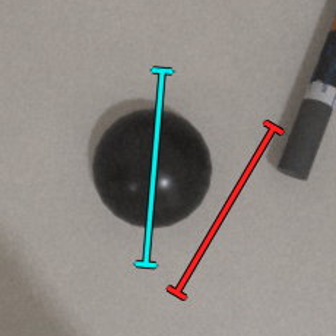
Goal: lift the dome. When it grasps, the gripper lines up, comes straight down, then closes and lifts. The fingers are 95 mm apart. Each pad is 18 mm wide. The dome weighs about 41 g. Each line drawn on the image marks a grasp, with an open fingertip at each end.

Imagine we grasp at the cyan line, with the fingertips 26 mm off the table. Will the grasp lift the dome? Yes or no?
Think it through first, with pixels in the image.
Open fingertips: (145, 264) and (162, 70)
Way in: clear.
The fingers overlap it by 6 mm from their tips.
They meet a corner or a slope.
That's too steep for friction to hold.
Answer: No
